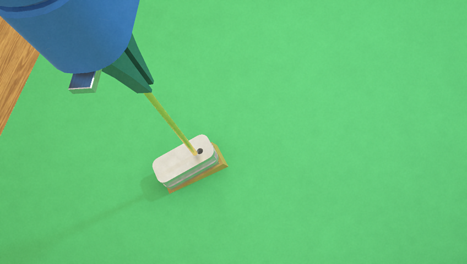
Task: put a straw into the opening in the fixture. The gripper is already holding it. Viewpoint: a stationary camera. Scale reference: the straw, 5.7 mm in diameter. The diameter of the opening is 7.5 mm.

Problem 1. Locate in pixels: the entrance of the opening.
[199, 151]
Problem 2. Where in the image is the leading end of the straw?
[195, 153]
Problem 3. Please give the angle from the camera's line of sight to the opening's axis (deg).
29.3°
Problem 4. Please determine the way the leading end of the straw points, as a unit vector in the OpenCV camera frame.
[0.22, 0.44, 0.87]
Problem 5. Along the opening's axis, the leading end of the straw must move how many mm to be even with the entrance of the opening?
5 mm
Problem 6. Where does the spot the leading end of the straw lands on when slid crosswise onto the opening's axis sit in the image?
[198, 149]
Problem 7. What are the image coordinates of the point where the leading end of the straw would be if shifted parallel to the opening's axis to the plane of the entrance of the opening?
[196, 155]
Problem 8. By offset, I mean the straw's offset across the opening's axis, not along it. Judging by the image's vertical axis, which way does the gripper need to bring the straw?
Up
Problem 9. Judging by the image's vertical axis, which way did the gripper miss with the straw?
Down
